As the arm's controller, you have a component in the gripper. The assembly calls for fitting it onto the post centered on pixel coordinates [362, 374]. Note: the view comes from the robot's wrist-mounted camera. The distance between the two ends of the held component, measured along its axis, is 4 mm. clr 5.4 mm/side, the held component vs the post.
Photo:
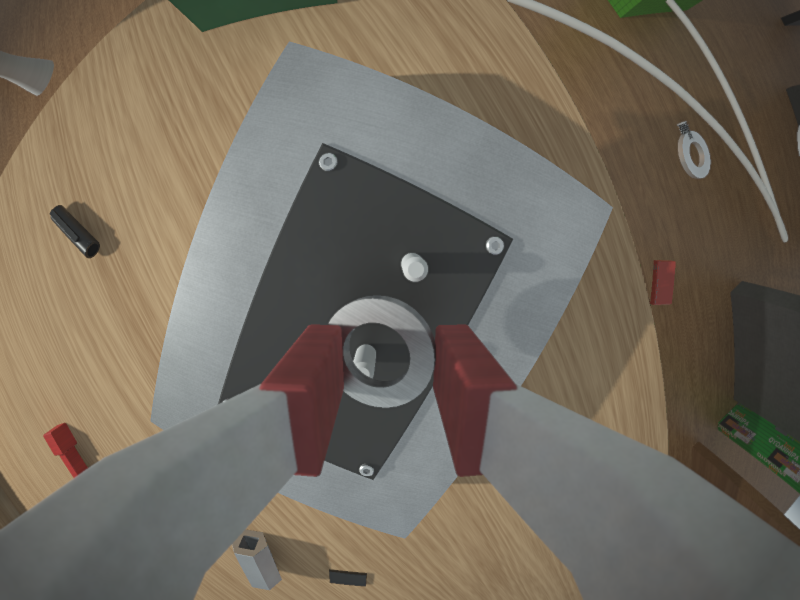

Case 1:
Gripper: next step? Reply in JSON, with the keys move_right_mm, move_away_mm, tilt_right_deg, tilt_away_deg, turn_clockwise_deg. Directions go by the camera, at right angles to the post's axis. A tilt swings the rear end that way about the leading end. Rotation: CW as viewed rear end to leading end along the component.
{"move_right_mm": -4.2, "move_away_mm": 11.9, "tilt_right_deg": 15, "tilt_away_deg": -4, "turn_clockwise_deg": 0}
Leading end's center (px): (380, 350)
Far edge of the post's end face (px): (361, 380)
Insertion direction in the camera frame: [0.01, -0.20, 0.98]
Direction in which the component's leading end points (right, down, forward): [0.27, -0.21, 0.94]
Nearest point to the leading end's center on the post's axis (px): (359, 387)
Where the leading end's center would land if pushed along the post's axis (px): (381, 339)
